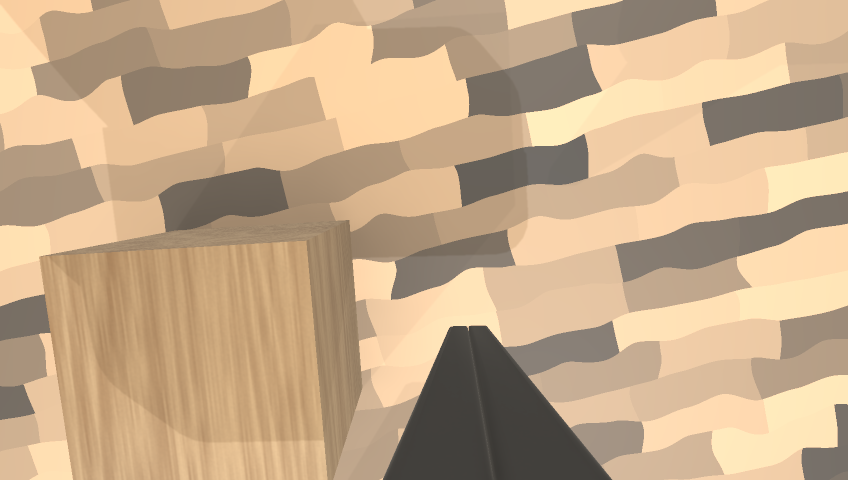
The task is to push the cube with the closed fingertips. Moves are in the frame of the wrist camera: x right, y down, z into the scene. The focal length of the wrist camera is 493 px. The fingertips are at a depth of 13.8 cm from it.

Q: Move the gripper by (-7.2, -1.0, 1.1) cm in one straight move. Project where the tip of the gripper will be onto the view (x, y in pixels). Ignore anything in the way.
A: (225, 291)

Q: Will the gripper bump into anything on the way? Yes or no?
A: Yes

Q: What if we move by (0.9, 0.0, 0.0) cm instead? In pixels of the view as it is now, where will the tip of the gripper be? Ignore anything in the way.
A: (500, 332)

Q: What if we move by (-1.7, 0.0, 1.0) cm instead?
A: (407, 325)

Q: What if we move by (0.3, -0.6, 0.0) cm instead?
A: (477, 310)
